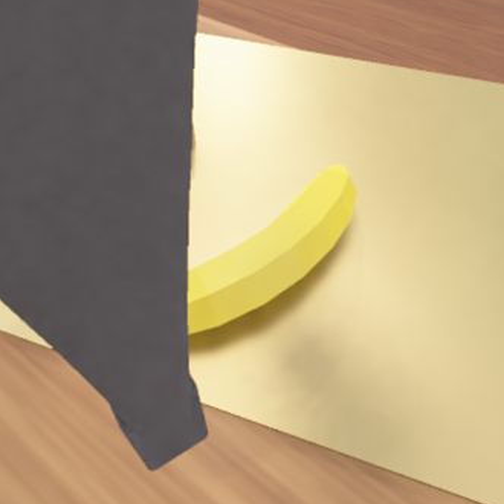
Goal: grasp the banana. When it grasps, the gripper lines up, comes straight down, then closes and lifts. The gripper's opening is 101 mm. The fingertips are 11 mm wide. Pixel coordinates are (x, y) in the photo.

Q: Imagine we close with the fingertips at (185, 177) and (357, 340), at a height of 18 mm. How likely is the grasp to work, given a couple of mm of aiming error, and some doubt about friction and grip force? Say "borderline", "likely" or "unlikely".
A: borderline
